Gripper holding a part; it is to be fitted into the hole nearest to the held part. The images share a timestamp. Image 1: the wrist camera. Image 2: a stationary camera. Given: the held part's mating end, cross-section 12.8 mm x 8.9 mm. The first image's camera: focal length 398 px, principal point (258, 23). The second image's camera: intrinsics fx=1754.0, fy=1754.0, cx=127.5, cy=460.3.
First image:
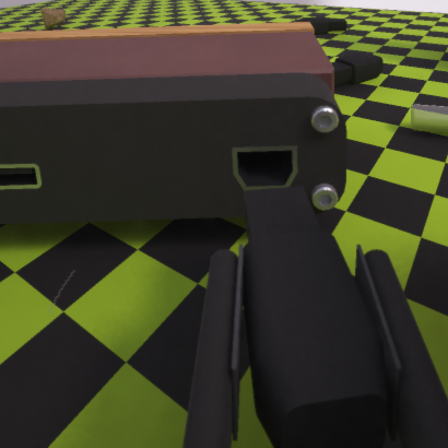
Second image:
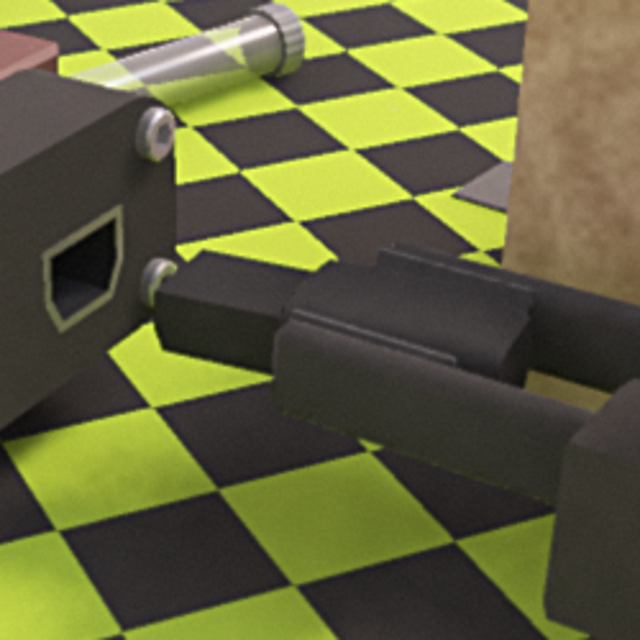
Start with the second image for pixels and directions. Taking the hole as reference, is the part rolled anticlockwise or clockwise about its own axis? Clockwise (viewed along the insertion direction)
Clockwise
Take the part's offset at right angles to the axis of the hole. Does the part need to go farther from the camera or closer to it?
Closer to the camera, by 1.9 mm.
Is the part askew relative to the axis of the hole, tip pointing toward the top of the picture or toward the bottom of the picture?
Down
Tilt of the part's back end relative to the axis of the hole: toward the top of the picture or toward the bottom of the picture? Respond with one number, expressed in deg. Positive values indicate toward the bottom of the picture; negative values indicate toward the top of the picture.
-5
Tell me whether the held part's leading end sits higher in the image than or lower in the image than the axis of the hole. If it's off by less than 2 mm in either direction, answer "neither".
neither
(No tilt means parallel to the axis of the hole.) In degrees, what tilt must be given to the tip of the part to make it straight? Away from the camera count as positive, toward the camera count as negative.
+6°
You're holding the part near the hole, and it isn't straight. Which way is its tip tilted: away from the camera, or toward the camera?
toward
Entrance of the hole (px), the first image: (265, 168)
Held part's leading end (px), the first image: (273, 206)
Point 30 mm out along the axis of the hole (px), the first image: (268, 266)
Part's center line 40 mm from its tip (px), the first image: (331, 421)
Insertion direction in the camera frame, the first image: [0.00, -0.20, 0.98]
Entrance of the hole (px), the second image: (84, 272)
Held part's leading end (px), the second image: (177, 302)
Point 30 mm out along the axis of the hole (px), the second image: (296, 338)
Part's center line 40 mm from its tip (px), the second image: (503, 372)
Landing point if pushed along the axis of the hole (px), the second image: (92, 275)
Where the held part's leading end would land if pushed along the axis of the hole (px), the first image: (271, 172)
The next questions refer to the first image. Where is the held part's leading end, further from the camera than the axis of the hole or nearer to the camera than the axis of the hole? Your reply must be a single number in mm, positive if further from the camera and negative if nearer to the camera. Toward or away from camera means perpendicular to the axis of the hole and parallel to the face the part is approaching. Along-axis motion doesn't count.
1.2
